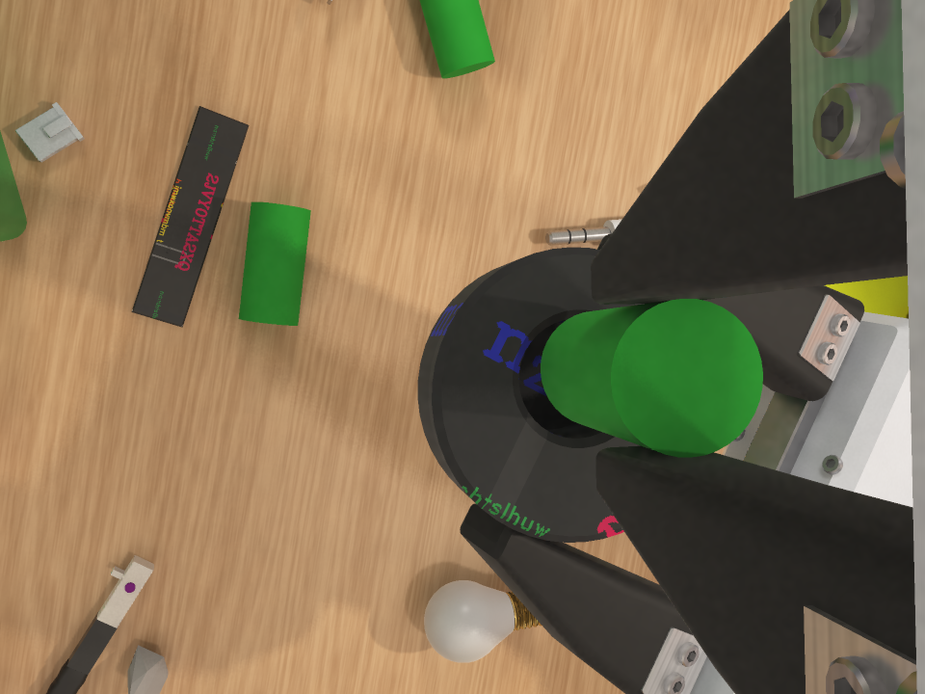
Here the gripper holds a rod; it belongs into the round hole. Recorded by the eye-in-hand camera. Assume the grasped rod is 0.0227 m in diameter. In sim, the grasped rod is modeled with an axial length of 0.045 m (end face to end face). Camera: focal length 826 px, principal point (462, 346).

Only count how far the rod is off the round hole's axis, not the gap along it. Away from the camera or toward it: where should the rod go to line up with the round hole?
Toward it
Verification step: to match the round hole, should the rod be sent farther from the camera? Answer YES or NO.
NO
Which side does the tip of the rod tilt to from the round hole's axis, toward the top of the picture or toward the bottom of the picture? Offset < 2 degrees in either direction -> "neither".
neither
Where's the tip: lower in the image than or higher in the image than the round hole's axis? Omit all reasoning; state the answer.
higher
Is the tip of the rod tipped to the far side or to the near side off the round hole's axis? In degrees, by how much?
3.4 degrees to the far side
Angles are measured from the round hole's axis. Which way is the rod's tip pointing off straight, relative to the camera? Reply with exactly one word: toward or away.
away
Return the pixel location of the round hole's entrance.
(579, 378)
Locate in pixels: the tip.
(597, 368)
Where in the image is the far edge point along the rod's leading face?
(652, 374)
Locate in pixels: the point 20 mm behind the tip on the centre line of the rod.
(630, 372)
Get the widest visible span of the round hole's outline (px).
121
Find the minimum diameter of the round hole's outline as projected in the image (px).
115
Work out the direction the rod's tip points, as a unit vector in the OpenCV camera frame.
[-0.13, 0.00, 0.99]
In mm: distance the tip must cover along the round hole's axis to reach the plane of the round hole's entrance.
5 mm
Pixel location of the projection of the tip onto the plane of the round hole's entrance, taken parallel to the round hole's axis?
(588, 367)
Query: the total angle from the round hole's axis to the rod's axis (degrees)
3.4
